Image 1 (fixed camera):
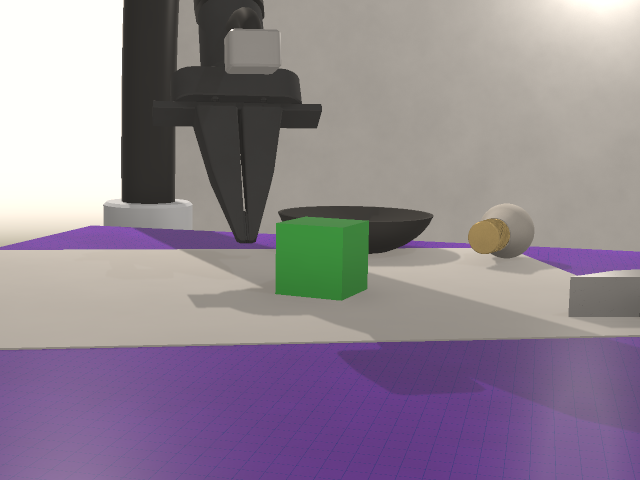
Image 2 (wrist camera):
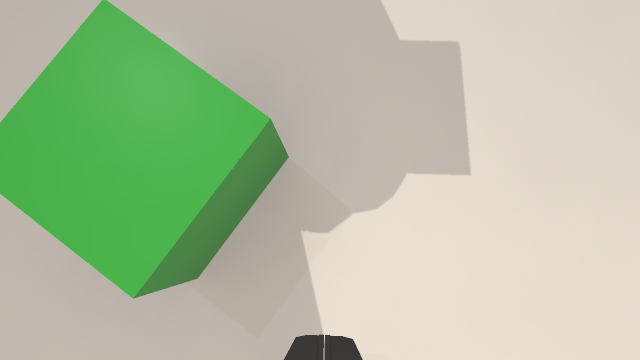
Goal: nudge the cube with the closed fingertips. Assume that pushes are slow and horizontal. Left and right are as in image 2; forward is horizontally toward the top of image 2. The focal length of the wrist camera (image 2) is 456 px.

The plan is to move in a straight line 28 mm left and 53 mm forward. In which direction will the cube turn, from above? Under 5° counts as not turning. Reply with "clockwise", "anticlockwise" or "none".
anticlockwise

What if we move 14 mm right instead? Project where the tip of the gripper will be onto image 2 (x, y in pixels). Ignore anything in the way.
[386, 342]
